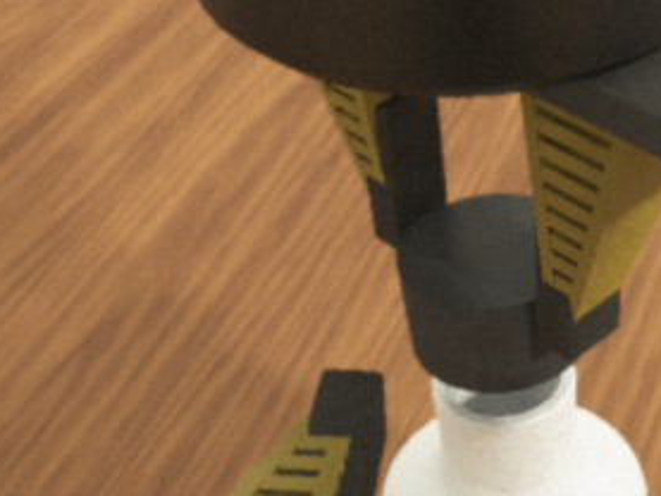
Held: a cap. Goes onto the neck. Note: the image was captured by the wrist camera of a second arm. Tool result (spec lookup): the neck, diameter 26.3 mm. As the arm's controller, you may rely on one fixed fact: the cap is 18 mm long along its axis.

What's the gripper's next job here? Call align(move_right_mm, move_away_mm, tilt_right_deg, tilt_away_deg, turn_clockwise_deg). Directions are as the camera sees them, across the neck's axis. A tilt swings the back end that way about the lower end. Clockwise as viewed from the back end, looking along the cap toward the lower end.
align(-0.3, -0.1, 2, -1, 0)
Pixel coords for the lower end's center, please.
(501, 332)
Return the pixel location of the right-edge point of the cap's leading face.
(590, 323)
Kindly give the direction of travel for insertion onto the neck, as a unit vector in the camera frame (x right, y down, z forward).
[0.05, 0.70, 0.72]
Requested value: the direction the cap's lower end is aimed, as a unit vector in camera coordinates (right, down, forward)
[0.08, 0.71, 0.70]
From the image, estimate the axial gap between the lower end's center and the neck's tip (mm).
10.1
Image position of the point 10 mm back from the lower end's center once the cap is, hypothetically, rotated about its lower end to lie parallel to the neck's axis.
(497, 288)
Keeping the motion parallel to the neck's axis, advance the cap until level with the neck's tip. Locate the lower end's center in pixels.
(504, 373)
